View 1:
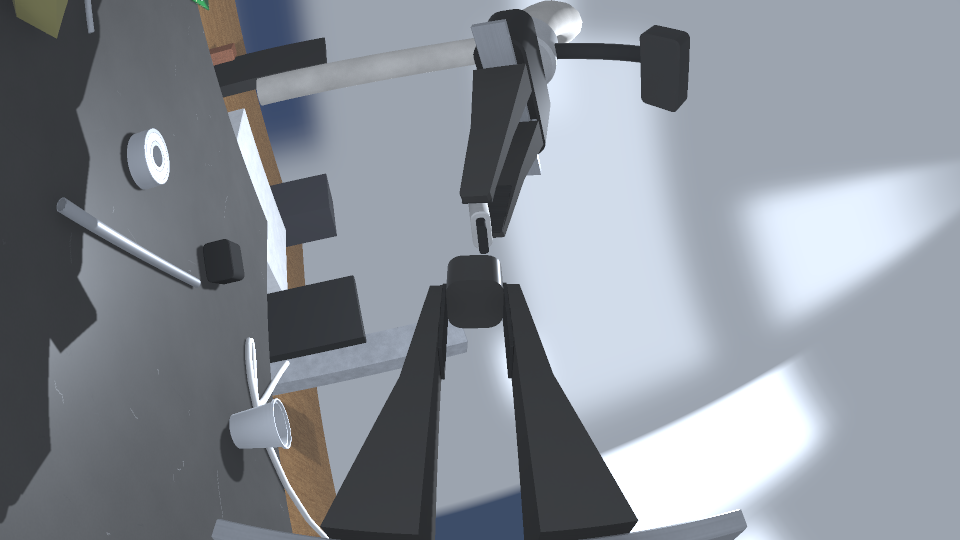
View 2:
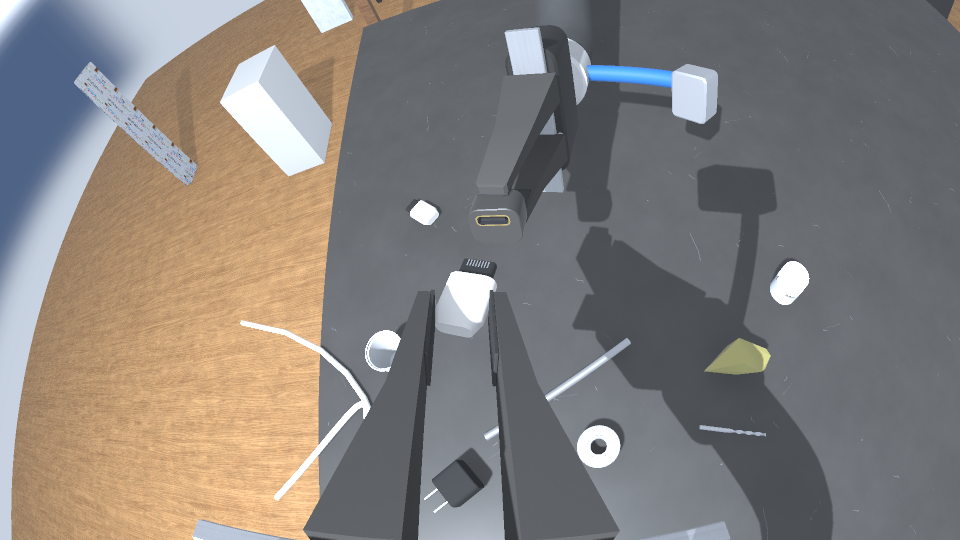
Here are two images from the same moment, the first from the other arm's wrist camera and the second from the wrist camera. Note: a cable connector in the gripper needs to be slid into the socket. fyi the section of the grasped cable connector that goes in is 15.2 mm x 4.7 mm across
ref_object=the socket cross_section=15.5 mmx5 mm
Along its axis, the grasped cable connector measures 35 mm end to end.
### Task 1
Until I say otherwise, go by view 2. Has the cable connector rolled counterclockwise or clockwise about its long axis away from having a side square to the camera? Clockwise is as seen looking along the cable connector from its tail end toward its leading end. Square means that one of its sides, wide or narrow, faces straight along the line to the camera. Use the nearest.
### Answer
Counterclockwise
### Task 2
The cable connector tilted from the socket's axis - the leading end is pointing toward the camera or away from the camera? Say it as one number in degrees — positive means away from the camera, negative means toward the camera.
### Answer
-4.8
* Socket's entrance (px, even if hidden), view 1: (484, 279)
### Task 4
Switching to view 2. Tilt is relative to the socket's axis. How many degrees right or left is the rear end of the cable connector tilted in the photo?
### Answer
4.5° left.
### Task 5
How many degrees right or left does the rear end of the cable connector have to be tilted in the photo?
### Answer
4.5° right.
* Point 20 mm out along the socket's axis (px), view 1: (483, 251)
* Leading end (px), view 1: (483, 240)
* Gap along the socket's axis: 28.9 mm
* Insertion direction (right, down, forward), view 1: [0.02, 0.62, -0.78]
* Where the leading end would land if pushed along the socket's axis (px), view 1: (484, 279)
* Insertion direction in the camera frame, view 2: [0.21, -0.72, 0.66]
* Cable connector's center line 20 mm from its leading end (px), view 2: (465, 299)
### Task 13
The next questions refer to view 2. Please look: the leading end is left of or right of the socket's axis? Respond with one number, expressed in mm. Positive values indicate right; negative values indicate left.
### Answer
0.0
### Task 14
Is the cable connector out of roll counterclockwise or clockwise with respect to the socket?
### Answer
Clockwise
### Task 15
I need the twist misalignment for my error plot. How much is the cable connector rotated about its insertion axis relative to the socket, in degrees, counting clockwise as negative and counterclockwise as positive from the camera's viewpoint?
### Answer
-5.0°
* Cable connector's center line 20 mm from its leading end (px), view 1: (480, 221)
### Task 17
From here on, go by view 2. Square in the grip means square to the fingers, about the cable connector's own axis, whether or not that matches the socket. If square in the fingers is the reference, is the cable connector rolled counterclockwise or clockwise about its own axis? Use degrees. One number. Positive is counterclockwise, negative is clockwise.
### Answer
+11.3
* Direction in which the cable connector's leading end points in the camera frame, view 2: [0.30, -0.75, 0.59]
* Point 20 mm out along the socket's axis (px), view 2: (484, 249)
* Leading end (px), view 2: (480, 263)
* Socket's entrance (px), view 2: (492, 220)
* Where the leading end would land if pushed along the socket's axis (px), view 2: (492, 220)
